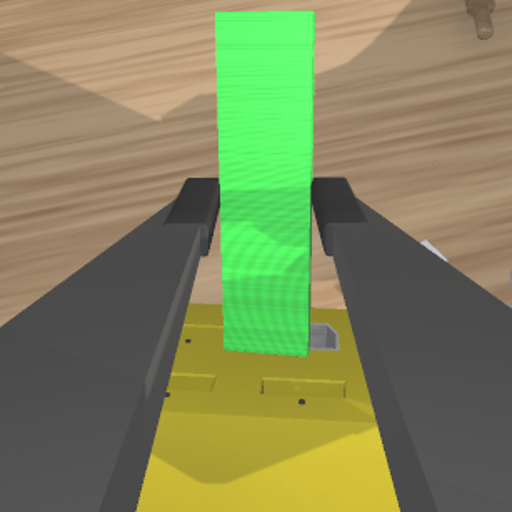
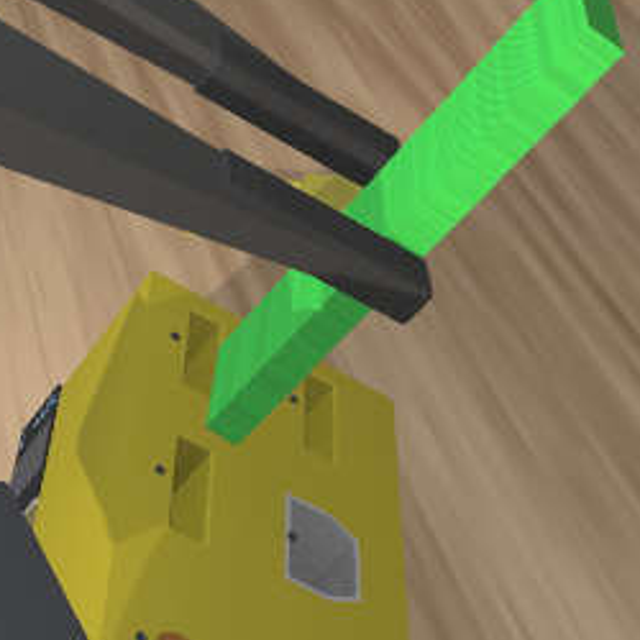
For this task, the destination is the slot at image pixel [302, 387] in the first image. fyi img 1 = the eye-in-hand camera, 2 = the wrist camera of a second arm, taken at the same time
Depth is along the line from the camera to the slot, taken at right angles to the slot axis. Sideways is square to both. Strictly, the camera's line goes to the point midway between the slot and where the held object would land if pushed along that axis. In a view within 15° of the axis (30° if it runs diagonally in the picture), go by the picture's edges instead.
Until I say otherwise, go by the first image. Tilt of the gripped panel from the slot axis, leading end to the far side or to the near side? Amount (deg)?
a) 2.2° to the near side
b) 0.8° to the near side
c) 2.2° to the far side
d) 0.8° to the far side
a
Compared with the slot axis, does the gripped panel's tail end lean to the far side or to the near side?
far side
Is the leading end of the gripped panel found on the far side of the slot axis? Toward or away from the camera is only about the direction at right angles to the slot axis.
no
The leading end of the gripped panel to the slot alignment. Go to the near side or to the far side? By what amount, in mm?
far side, 1.7 mm
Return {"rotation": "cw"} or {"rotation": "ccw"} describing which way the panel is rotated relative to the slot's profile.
{"rotation": "cw"}
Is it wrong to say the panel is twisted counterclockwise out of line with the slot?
Yes
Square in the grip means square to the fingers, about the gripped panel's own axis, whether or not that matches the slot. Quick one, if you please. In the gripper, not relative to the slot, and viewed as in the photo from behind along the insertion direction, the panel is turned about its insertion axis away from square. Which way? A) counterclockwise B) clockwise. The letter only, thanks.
B
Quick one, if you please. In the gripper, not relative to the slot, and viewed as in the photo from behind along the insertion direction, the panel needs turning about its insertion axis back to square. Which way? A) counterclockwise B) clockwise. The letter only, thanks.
A
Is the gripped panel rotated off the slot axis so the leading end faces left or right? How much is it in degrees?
left, 0.1°
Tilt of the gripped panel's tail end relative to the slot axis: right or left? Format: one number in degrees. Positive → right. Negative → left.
0.1
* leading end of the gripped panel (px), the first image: [267, 347]
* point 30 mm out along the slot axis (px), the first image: [303, 294]
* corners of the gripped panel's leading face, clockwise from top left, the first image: [229, 338], [310, 345], [307, 357], [224, 350]
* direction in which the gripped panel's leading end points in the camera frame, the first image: [0.01, 0.96, 0.26]
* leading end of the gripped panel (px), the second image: [227, 395]
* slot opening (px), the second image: [192, 487]
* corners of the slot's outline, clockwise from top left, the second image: [180, 434], [212, 450], [205, 543], [171, 526]
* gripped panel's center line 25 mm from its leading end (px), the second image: [313, 304]
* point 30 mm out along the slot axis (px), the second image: [289, 380]
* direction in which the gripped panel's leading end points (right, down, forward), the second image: [-0.54, 0.62, 0.57]
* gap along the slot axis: 14.0 mm
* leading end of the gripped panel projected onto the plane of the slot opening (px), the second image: [185, 443]
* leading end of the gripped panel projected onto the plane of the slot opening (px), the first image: [267, 390]
